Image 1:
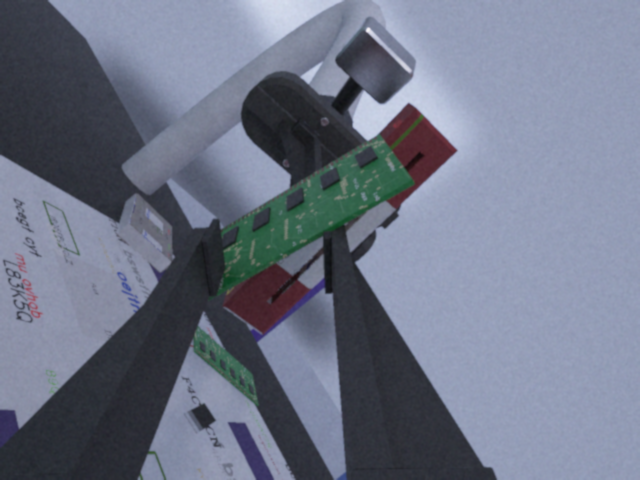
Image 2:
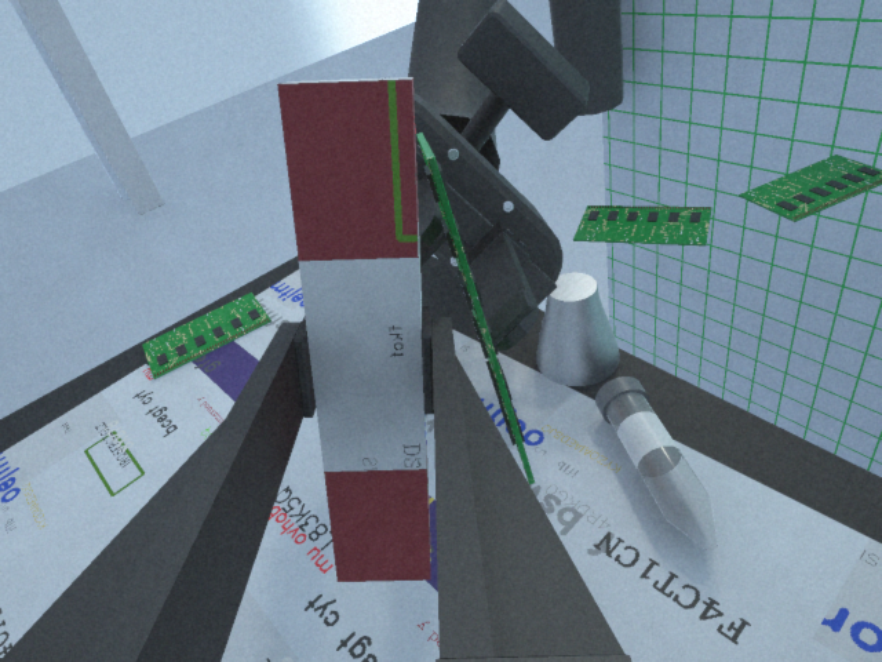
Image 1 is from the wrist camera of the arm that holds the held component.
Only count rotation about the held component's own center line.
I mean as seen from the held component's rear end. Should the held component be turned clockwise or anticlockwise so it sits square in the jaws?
Clockwise

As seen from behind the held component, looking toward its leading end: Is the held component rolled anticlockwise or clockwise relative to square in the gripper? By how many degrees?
Anticlockwise, 30°

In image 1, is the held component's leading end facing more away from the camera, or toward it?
Away
